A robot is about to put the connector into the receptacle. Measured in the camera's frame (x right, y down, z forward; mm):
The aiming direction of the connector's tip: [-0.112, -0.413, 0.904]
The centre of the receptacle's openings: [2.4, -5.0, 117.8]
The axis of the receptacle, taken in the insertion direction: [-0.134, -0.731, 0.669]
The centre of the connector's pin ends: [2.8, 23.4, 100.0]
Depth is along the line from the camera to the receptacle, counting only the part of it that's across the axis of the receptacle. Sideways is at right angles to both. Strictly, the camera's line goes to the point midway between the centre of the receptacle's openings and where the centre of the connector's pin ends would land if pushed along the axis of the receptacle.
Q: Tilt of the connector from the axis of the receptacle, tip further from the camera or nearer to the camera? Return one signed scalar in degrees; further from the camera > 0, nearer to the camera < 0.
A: 23

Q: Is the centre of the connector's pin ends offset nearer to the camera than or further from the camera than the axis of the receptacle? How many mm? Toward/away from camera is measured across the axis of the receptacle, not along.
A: Further, 5 mm

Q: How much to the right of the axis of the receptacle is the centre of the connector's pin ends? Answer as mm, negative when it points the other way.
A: -5
